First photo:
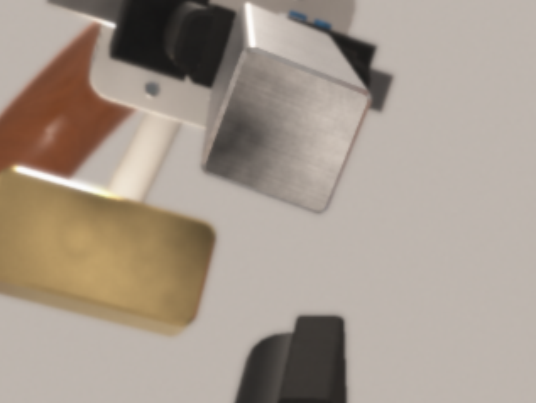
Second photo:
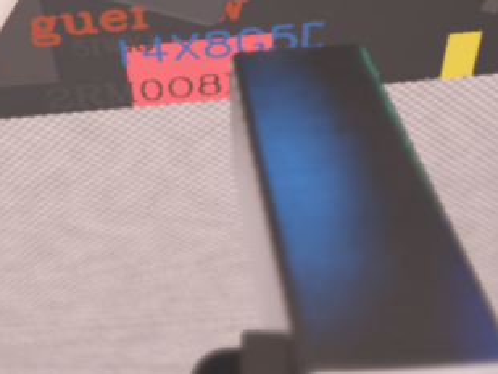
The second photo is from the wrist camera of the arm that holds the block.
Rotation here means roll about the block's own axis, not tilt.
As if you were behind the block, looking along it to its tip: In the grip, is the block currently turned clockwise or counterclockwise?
counterclockwise
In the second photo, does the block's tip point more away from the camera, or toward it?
away
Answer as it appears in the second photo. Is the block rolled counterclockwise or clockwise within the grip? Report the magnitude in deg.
counterclockwise, 2°
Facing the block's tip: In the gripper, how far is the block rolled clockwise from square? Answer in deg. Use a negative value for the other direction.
2
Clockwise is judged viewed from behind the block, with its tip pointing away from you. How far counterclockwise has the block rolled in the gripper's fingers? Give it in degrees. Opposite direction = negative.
2
